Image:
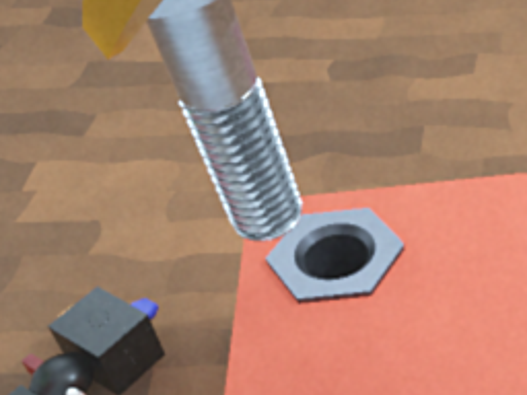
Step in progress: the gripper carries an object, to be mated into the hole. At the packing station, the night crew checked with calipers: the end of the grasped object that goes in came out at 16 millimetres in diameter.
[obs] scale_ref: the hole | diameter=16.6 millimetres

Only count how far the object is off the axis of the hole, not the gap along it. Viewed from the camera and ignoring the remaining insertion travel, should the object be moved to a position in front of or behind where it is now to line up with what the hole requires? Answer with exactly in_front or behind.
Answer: behind

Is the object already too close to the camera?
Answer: Yes

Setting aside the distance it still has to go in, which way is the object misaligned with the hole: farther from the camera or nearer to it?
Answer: Nearer

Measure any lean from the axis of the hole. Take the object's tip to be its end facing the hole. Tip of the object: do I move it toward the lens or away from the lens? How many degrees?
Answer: Toward the lens, 3°

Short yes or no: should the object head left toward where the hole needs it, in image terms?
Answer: No

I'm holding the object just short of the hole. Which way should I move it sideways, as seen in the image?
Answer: Right.

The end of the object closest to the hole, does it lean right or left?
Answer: It leans right.
